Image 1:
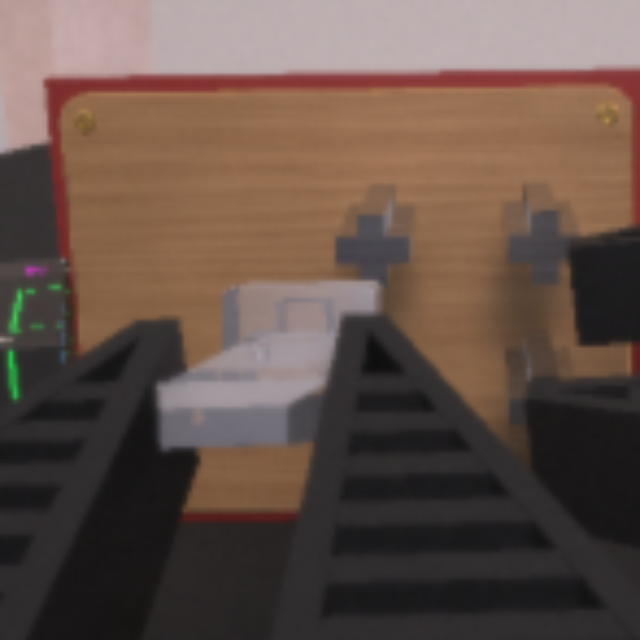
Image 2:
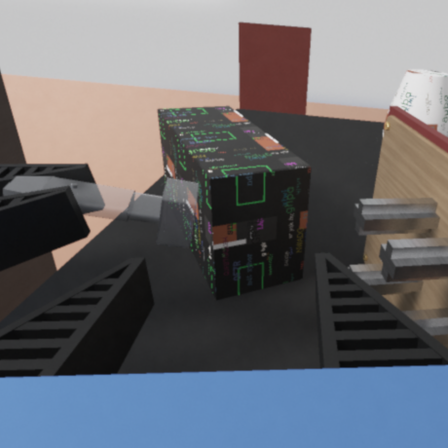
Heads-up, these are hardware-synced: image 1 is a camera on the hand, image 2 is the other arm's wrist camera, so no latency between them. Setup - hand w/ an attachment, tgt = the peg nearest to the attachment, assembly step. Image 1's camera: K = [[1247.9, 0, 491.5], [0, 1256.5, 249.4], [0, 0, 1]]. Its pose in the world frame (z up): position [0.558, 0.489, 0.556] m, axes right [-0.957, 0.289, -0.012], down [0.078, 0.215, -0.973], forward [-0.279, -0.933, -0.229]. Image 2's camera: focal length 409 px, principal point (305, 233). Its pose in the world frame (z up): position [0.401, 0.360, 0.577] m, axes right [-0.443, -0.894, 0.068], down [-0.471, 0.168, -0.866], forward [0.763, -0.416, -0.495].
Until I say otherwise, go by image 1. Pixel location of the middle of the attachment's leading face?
(311, 353)
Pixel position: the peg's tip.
(372, 250)
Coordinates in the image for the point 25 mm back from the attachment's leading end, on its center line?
(283, 377)
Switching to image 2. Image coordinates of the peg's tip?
(359, 217)
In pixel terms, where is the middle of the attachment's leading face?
(194, 215)
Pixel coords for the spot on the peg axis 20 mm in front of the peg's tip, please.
(308, 218)
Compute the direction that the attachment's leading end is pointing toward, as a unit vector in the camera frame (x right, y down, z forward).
[0.94, 0.14, 0.29]
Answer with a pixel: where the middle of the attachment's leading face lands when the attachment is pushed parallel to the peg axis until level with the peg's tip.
(357, 211)
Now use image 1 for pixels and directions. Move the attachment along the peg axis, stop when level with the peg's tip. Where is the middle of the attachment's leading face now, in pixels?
(354, 245)
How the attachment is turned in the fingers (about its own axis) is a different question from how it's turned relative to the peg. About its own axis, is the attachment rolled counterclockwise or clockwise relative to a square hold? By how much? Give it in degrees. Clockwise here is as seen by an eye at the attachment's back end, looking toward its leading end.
0.1° counterclockwise
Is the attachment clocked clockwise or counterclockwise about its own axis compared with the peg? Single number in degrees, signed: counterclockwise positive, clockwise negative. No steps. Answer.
0.7
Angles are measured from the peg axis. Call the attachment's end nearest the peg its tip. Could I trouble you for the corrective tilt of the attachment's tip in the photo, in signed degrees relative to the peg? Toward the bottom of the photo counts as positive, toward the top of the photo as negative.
-11.9°
